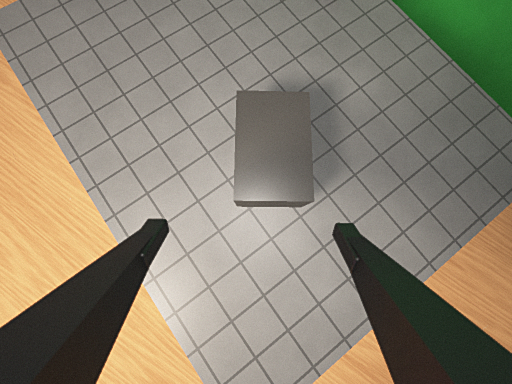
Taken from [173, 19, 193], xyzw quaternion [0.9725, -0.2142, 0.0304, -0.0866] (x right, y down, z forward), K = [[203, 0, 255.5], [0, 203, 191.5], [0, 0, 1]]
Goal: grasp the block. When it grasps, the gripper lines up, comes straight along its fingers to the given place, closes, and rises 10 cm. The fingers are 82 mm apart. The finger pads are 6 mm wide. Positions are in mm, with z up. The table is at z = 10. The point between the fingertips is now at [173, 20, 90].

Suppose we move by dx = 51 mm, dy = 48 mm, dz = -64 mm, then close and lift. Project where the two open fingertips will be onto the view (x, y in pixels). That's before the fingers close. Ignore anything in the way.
[234, 150] and [328, 152]

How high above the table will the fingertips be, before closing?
16 mm

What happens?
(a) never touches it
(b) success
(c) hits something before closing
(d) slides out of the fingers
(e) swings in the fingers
b

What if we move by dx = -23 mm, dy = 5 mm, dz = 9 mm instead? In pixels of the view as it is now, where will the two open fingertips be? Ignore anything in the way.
[107, 236] and [290, 240]

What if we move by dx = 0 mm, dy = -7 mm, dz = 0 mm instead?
[172, 238] and [338, 242]

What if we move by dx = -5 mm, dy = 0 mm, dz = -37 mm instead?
[183, 229] and [304, 232]

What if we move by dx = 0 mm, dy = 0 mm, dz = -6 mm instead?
[172, 224] and [328, 228]

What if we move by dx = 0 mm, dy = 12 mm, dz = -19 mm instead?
[174, 207] and [311, 211]

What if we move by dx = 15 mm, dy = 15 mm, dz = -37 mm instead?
[203, 196] and [321, 199]

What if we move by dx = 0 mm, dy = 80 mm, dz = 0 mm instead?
[117, 92] and [264, 97]
